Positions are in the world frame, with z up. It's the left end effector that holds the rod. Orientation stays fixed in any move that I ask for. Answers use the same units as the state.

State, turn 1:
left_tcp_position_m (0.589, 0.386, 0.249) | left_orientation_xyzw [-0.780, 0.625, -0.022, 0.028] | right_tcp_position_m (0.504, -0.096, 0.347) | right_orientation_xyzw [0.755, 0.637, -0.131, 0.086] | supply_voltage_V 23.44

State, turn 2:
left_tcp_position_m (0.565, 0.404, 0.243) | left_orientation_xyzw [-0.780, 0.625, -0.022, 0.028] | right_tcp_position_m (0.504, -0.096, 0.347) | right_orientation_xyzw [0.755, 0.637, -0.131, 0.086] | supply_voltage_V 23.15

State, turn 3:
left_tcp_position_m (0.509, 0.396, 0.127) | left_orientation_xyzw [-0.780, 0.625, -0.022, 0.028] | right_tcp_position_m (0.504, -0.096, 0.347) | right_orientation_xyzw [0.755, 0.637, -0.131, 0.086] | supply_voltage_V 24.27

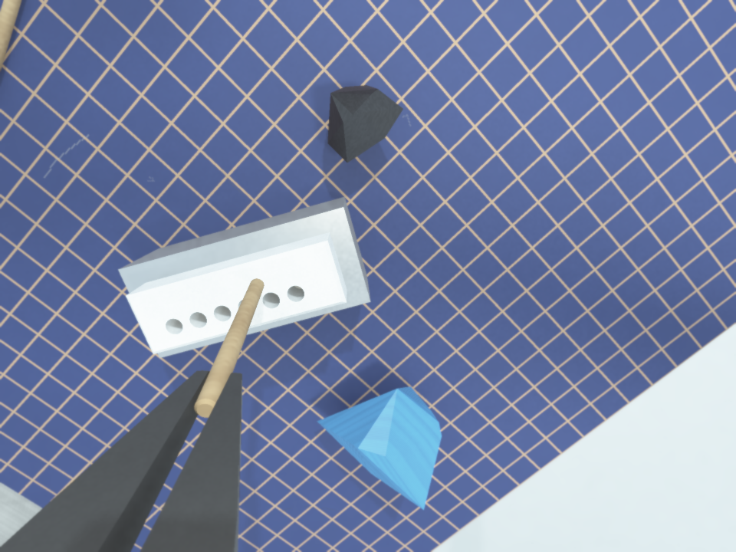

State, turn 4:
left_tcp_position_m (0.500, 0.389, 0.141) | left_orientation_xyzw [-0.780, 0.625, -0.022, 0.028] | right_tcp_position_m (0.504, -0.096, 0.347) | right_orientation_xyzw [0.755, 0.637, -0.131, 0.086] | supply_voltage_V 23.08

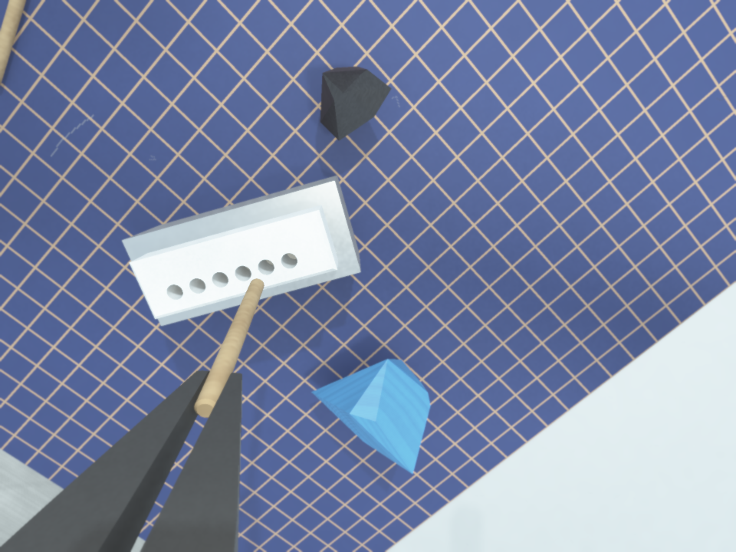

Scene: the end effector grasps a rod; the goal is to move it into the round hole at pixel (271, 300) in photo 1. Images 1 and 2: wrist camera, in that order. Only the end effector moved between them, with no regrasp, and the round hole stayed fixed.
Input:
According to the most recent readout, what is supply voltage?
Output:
23.08 V
